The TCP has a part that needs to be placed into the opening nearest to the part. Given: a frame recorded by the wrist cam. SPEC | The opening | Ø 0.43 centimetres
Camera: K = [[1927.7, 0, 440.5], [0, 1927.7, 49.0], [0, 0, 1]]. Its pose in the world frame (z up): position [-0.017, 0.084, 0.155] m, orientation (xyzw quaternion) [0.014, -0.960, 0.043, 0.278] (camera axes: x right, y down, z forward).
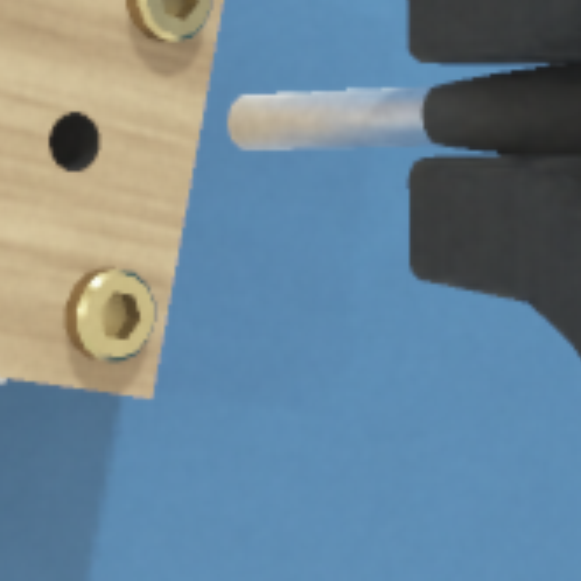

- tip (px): (245, 123)
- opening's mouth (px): (74, 142)
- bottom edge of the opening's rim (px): (74, 171)
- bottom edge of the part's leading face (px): (245, 150)
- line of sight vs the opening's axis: 33°
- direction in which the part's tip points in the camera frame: [-0.82, 0.05, 0.57]
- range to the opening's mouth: 14.1 cm
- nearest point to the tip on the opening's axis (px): (174, 143)

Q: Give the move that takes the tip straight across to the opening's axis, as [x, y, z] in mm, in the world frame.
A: [5.9, 1.6, 1.1]

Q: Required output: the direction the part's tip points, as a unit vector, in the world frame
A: [0.39, 0.00, -0.92]

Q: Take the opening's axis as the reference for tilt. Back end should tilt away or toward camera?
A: toward

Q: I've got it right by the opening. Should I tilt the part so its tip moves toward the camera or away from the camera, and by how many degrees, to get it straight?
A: Tip away from the camera, 12°

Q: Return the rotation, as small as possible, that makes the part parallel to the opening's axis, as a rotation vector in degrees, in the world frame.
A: [-2, 12, -1]

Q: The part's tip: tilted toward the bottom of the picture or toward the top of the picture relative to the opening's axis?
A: down

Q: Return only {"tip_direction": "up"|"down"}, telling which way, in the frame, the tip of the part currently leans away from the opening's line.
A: {"tip_direction": "down"}

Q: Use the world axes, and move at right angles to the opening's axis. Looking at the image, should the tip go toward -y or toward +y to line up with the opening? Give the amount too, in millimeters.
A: 1.6 mm +y

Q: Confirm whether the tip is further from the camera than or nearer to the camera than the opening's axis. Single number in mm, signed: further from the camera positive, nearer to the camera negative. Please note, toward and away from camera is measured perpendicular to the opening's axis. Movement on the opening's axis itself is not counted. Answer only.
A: 6.0

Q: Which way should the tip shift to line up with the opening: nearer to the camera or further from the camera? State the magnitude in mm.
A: 6.0 mm nearer

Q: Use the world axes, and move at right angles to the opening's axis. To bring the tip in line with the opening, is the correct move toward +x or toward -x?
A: +x
